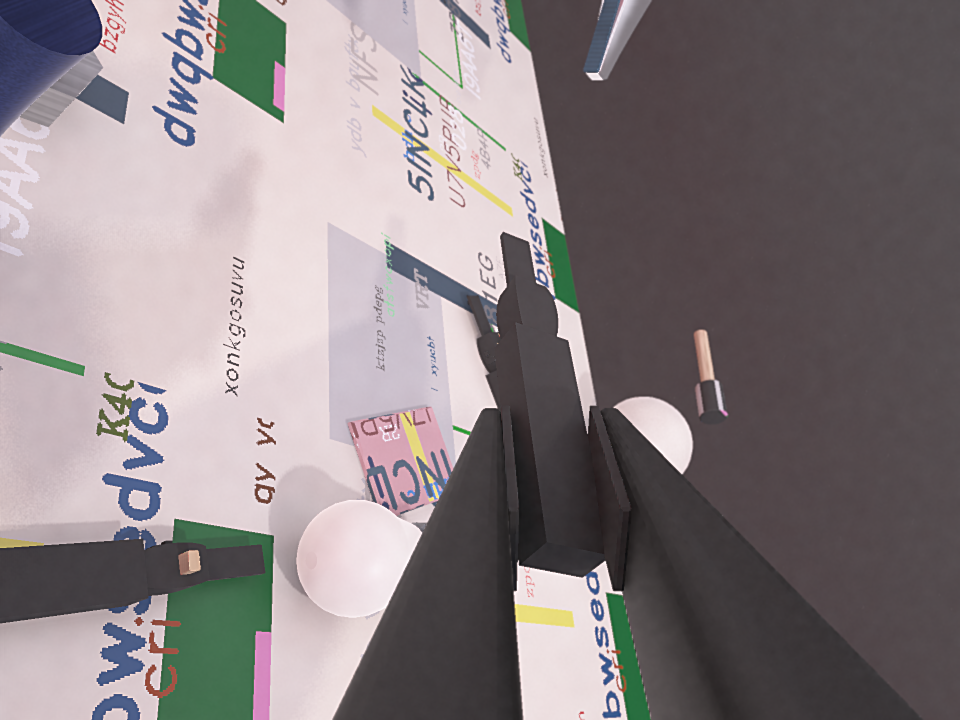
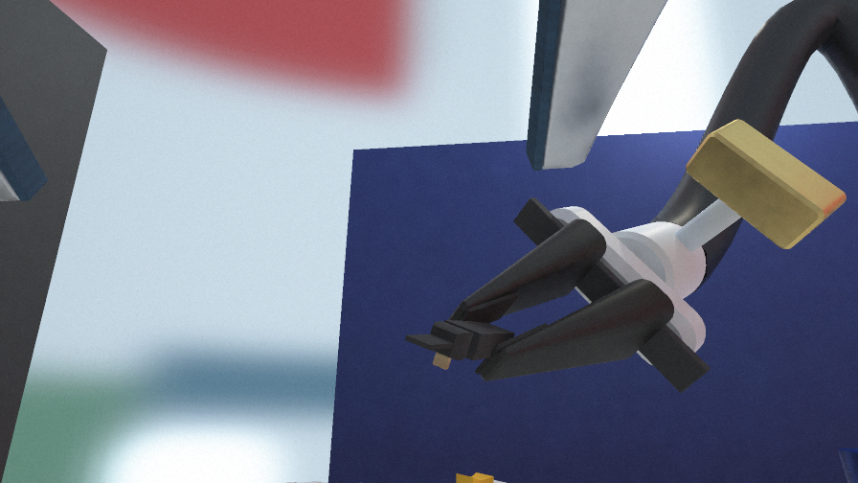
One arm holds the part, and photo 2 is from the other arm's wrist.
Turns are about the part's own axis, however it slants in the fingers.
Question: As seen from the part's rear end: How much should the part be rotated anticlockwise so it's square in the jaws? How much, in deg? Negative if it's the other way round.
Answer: 28.8

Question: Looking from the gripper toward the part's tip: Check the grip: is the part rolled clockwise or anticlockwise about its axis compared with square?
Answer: Clockwise

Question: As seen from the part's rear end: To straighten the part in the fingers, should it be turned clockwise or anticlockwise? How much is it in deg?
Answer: 28.8° anticlockwise

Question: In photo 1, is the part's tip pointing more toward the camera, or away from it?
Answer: Away
